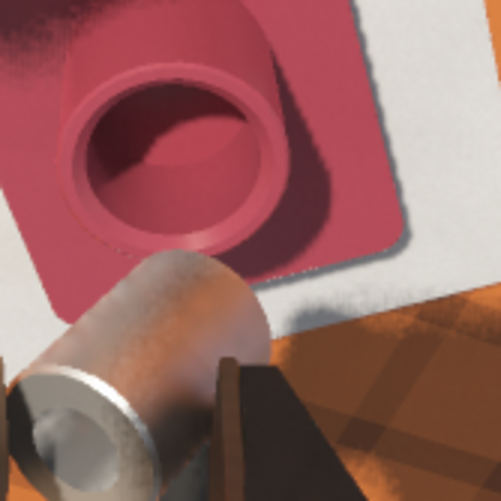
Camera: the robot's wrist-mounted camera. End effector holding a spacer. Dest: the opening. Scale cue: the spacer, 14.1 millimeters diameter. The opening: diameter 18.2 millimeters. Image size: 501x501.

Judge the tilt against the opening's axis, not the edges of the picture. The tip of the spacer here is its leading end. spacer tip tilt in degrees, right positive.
30

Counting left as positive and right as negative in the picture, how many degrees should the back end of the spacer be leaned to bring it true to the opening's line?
-30°

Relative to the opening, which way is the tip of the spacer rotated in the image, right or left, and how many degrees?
Right, 30 degrees

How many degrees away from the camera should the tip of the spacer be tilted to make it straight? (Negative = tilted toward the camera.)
-5°

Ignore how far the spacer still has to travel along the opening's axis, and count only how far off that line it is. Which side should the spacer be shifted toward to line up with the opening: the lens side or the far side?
the far side

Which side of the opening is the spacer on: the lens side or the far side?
the lens side

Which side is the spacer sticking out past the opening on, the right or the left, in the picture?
right

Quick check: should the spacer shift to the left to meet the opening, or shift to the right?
It should shift to the left.

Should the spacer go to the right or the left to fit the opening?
It should go to the left.
